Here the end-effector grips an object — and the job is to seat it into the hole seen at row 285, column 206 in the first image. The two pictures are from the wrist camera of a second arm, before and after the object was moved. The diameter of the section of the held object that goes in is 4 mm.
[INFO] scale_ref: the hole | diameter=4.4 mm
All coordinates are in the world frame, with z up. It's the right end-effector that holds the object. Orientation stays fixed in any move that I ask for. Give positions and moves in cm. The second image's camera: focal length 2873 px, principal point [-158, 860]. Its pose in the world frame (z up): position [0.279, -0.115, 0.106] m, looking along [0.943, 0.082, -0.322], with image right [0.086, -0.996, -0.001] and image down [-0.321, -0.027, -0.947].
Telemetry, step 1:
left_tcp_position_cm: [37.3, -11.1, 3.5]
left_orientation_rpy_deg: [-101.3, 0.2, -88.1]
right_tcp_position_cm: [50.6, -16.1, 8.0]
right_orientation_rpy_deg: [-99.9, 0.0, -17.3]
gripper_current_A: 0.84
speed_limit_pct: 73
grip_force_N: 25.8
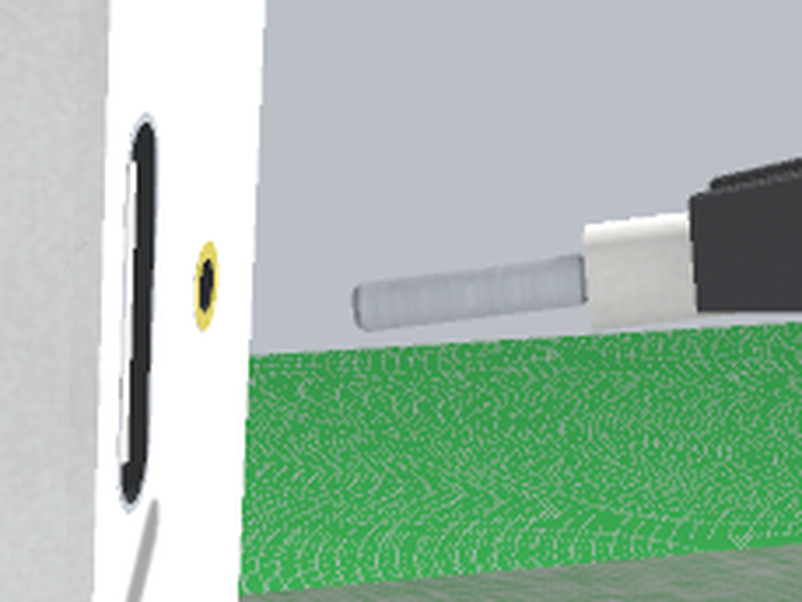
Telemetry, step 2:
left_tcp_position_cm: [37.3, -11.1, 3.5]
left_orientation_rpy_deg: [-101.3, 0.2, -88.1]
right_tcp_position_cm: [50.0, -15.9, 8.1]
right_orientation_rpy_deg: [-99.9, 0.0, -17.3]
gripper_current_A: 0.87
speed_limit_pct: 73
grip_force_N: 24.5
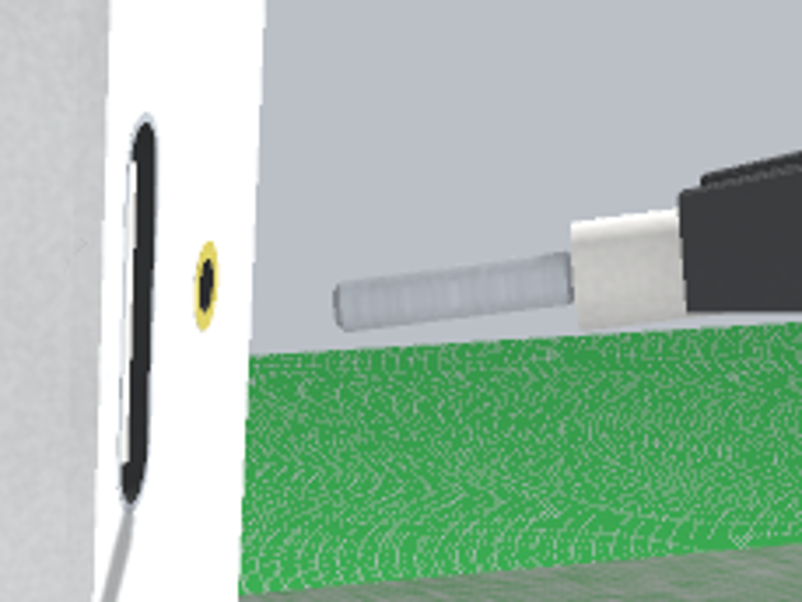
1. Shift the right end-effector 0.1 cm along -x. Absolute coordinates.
[49.9, -15.9, 8.1]
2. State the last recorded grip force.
24.5 N
